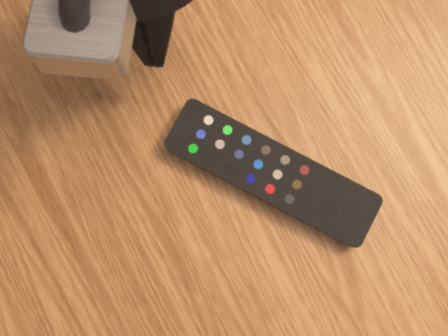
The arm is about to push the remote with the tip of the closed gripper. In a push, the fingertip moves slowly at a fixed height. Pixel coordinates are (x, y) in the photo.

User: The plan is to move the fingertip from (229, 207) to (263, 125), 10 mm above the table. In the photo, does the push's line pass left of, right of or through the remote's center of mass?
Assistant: Left of it

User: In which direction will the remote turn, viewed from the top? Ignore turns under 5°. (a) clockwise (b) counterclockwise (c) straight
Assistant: a
